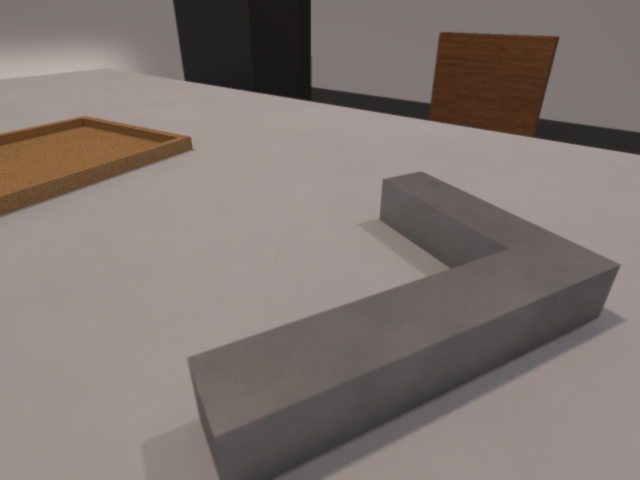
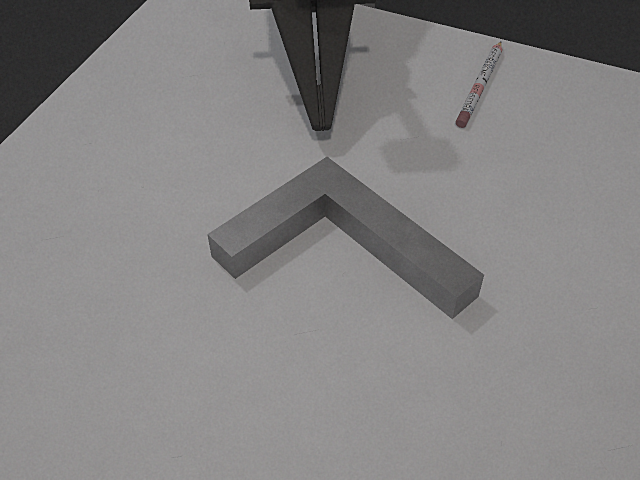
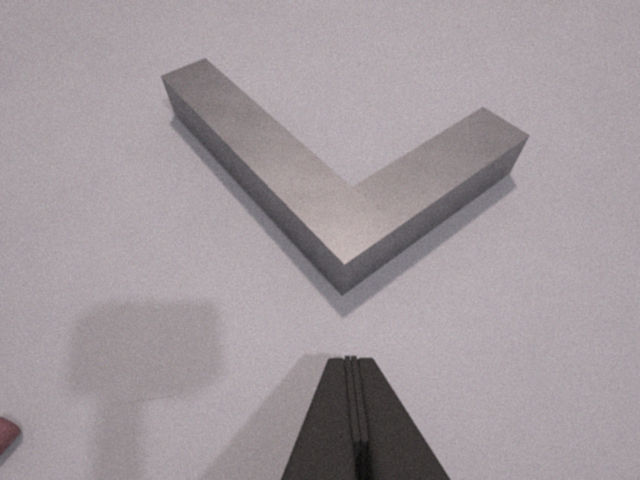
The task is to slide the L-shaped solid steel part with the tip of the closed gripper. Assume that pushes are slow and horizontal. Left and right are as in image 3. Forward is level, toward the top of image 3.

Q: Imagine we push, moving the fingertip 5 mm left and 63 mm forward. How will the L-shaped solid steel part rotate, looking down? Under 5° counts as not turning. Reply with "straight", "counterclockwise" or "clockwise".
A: straight

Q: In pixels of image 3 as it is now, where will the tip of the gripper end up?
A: [331, 221]

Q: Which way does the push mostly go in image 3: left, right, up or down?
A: up

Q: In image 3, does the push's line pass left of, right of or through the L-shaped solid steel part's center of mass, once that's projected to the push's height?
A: Through it

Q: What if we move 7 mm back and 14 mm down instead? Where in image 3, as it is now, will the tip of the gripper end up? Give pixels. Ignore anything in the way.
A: [348, 409]

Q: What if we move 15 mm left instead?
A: [304, 374]

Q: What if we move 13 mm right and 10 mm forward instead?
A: [387, 344]

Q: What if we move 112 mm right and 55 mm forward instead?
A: [624, 234]

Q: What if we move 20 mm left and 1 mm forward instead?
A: [287, 372]

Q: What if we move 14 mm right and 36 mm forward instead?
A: [384, 276]

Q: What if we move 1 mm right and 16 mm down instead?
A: [351, 388]
